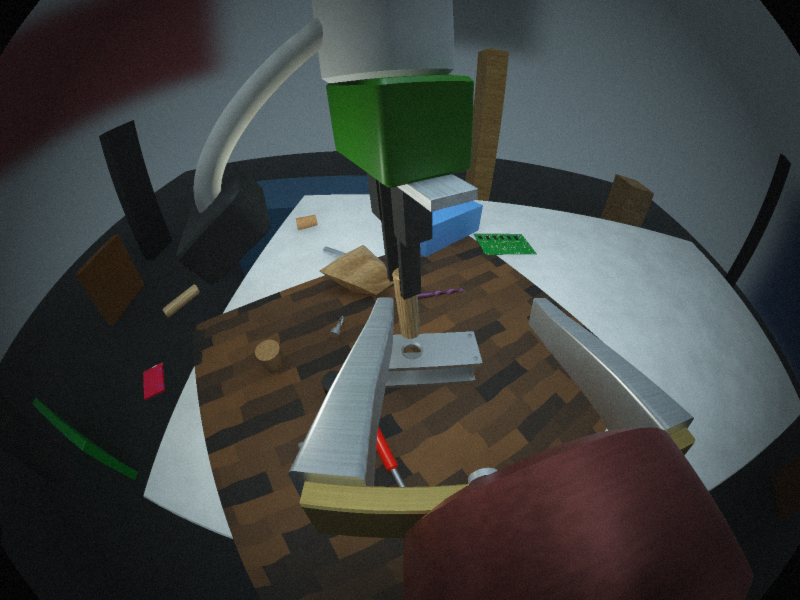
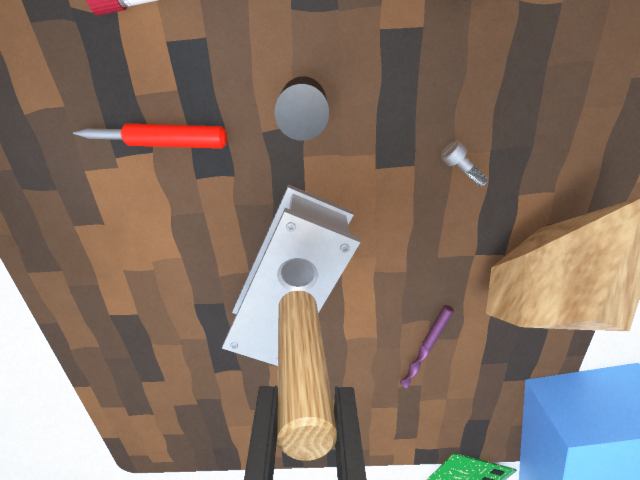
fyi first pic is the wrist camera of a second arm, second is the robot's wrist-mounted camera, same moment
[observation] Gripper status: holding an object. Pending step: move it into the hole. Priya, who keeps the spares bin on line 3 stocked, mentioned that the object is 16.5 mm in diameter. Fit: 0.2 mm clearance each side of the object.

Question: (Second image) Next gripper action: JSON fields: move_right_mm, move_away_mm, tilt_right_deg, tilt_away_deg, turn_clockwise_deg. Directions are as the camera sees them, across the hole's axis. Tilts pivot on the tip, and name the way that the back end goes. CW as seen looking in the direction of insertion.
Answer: {"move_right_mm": -0.6, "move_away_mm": 2.7, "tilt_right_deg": -4, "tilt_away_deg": 5, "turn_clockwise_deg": 0}
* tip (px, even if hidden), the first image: (410, 332)
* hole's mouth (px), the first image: (412, 350)
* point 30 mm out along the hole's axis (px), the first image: (413, 329)
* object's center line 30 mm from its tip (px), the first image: (407, 307)
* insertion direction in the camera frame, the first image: [-0.02, 0.73, 0.69]
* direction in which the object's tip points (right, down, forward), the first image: [0.10, 0.74, 0.66]
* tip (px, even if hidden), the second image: (297, 304)
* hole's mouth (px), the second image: (297, 275)
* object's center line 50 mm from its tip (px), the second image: (304, 398)
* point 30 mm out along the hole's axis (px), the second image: (295, 316)
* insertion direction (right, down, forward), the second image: [0.01, -0.48, 0.88]
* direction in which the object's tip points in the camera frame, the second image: [-0.07, -0.40, 0.91]
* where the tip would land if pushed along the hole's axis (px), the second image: (299, 271)
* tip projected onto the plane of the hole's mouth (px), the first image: (409, 350)
